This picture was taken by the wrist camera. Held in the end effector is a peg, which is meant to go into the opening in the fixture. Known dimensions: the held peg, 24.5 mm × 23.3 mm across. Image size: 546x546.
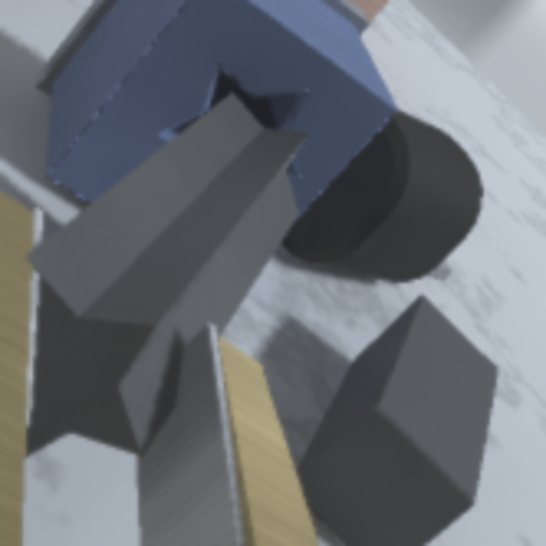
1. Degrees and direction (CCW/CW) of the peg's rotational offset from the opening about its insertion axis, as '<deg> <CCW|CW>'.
3 CW

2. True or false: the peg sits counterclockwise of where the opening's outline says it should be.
False.

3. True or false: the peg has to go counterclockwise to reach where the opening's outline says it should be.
True.

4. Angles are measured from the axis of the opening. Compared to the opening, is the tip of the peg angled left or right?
Right.

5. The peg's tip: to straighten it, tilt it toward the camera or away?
Toward, by 18°.

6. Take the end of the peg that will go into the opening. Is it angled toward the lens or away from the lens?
Away from the lens

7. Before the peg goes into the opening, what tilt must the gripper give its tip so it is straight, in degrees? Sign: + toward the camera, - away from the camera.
+18°
